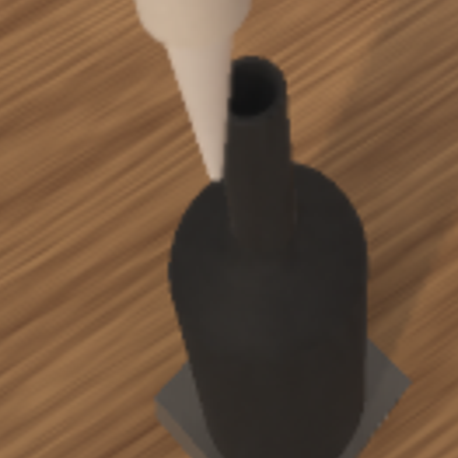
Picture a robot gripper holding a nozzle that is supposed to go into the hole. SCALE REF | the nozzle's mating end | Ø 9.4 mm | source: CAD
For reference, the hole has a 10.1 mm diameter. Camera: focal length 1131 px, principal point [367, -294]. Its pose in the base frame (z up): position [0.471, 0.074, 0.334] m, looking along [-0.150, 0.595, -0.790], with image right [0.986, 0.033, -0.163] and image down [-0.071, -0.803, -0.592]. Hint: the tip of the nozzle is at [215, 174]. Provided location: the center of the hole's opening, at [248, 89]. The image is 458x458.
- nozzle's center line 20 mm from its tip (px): [208, 112]
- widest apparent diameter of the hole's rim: 61 px
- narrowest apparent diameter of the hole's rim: 54 px
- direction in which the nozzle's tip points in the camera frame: [-0.04, 0.71, 0.70]
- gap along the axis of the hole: 11.9 mm
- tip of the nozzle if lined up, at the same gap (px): [243, 51]
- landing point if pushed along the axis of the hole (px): [222, 210]

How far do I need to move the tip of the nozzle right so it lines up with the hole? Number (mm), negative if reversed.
6.9

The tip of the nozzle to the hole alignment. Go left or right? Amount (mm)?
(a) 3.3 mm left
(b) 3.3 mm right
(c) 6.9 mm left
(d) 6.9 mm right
d

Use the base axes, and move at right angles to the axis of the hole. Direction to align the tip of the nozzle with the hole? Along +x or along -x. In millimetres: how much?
+x, 1.1 mm

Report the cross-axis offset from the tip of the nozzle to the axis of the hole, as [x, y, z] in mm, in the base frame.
[1.1, 20.0, -4.3]

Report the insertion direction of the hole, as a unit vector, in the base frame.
[-0.16, -0.20, -0.97]

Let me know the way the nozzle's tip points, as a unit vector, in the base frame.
[-0.20, -0.15, -0.97]

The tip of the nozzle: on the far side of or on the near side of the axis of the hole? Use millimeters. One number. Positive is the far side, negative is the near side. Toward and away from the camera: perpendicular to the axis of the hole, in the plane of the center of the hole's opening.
-19.3

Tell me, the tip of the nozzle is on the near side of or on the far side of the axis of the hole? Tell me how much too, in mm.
near side, 19.3 mm

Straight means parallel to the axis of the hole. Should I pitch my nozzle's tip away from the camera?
No.

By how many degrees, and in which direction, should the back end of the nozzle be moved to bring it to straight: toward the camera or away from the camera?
3.3°, away from the camera
